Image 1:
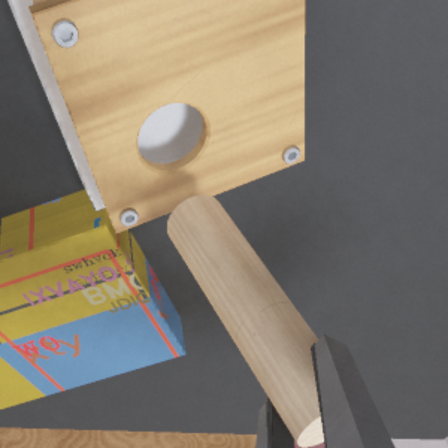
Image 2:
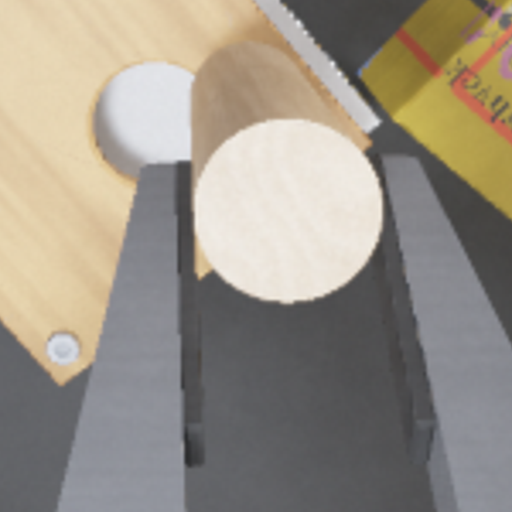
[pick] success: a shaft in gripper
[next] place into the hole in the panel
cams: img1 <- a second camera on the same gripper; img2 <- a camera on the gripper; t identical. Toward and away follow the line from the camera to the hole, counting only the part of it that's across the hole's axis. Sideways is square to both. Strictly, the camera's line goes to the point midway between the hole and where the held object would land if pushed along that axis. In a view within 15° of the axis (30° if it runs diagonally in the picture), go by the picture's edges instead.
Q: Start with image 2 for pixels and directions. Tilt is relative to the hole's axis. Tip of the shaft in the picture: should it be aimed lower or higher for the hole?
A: higher

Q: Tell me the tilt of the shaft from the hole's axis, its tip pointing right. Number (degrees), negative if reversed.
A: 0

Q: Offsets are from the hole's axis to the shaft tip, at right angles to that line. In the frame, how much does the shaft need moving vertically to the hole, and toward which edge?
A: 8 mm, toward the bottom edge

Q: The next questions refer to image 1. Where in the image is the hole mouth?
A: (173, 139)

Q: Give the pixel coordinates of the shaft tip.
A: (194, 219)

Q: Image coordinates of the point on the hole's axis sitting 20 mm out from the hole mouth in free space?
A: (199, 180)

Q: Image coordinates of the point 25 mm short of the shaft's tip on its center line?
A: (233, 278)

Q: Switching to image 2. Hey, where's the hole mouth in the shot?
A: (155, 126)

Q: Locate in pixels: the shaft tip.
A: (247, 99)

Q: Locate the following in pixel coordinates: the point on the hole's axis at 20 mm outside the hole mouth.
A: (153, 157)

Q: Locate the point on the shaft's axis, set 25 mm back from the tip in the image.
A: (257, 126)

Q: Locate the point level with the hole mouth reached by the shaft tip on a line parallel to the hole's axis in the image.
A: (242, 78)

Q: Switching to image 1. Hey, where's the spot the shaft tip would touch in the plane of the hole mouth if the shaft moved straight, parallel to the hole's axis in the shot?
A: (175, 187)

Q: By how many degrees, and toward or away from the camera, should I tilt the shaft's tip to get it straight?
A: 3 degrees, away from the camera.

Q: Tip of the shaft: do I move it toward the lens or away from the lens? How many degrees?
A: Away from the lens, 3°
